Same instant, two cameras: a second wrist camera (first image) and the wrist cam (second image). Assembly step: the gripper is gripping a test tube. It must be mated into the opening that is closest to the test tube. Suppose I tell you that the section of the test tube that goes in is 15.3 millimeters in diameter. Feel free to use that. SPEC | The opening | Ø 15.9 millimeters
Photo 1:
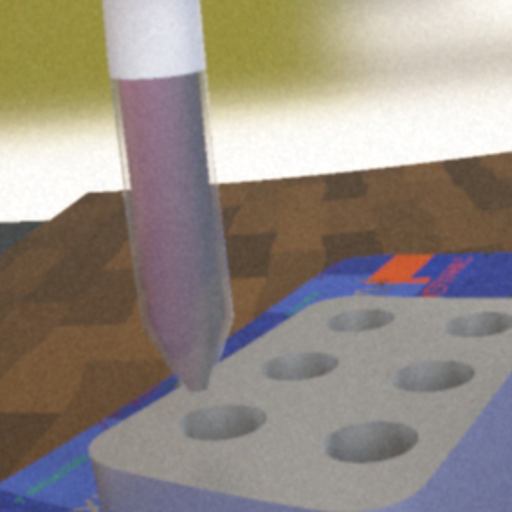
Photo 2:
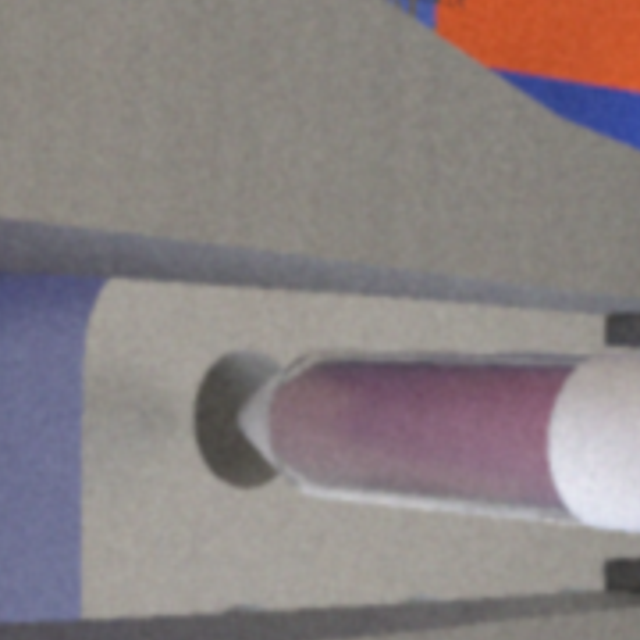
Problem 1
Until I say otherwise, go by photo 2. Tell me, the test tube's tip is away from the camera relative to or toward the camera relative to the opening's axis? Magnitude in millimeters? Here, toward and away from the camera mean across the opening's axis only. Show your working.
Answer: Photo 2: tip at (252, 418), opening at (246, 418)
Photo 1: tip at (198, 392), opening at (222, 421)
Let g be the gap along the axis, d the offset away from photo 2's camera, and s the offset downward in photo 2
s ≈ -0.1 mm
In photo 2 it looks 0.6 mm out along the axis: 0.61 g + 0.79 d = 0.6
In photo 1 it looks 5.7 mm out along the axis: 0.91 g + 0.34 d - 0.23 s = 5.7
Solving: g = 8.4 mm, d = -5.7 mm
Answer: toward, 5.7 mm

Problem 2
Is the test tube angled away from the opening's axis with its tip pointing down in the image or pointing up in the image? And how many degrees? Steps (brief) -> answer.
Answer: Tip at (252, 418)
50 mm back along its center line: (562, 437)
If it were straight, that would be at (582, 415)
The difference has a component of 22.3 px down in the image
At about 11.04 px/mm, that's 22.3 / 11.04 = 2.0 mm
Its back end leans asin(2.0 / 50) = 2° that way, so its tip points up in the image
Answer: up, 2 degrees

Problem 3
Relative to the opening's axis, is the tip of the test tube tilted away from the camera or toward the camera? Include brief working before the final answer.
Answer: Tip at (252, 418)
50 mm back along its center line: (562, 437)
If it were straight, that would be at (582, 415)
The difference has a component of 18.6 px toward the camera
At about 7.25 px/mm, that's 18.6 / 7.25 = 2.6 mm
Its back end leans asin(2.6 / 50) = 3° that way, so its tip points away from the camera
Answer: away
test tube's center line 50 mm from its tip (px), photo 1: (161, 109)
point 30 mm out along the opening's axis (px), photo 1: (199, 265)
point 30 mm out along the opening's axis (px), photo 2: (419, 417)
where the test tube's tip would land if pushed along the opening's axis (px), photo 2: (208, 418)
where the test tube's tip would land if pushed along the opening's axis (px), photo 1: (205, 434)
